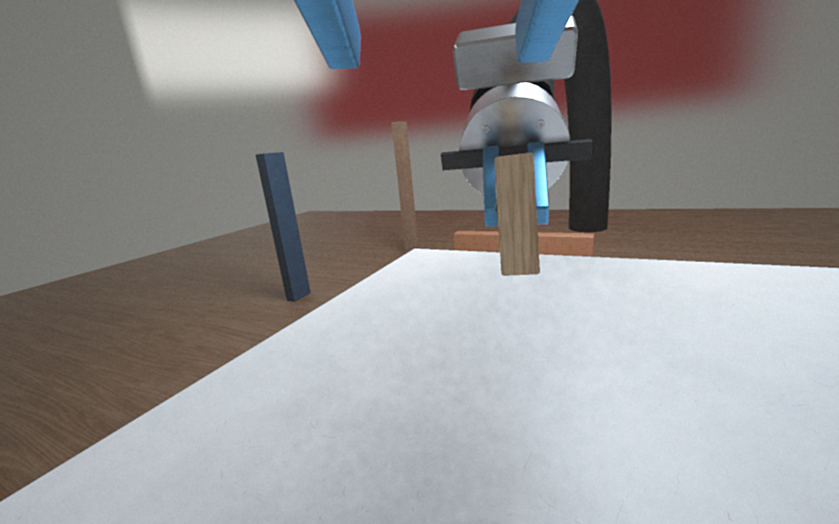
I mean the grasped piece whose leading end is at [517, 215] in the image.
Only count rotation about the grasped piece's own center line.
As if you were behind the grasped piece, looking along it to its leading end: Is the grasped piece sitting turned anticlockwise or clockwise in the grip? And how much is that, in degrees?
2° clockwise
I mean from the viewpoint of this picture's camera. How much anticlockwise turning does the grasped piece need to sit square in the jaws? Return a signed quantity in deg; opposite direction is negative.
-2
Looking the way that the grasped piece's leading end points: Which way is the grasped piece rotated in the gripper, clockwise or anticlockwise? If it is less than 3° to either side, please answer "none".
none
